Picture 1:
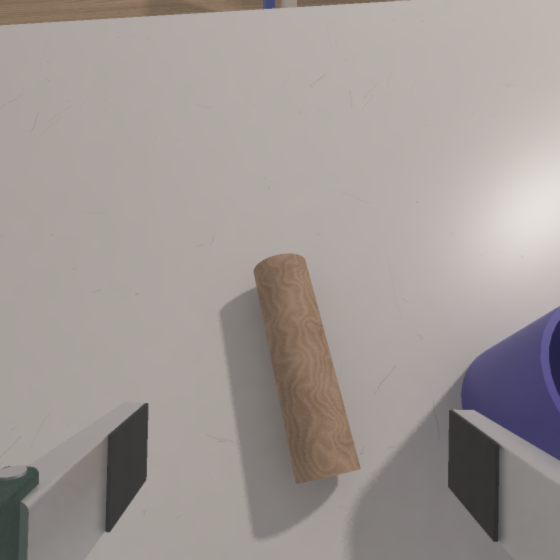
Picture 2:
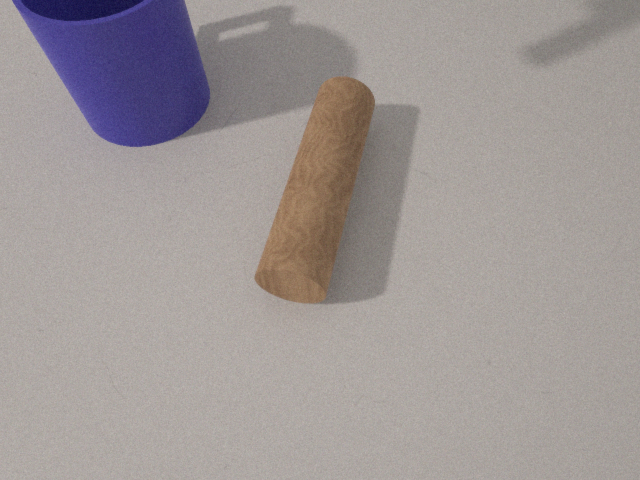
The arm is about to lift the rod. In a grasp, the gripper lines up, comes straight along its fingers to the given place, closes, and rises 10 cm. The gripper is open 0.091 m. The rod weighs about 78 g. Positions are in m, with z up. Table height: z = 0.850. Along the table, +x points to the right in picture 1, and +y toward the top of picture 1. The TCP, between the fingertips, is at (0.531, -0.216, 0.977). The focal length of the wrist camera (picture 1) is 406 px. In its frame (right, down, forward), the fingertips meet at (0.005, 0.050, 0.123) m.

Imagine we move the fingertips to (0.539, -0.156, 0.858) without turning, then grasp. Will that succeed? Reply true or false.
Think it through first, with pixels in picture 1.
Open fingertips: (226, 354) and (370, 357)
Their height above the table: 0.008 m
Way in: clear.
The fingers overlap it by 0.036 m from their tips.
Width at the pads: 0.041 m
Once gripped, the pads press on it head-on.
Weight: about 78 g
Center of mass: (301, 360)
The pads can hold that.
Answer: true

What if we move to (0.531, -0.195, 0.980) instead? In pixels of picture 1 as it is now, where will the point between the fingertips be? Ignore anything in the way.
(296, 373)

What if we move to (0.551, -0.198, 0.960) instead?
(348, 393)

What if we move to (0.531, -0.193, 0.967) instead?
(295, 376)

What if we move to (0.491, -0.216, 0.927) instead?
(195, 453)
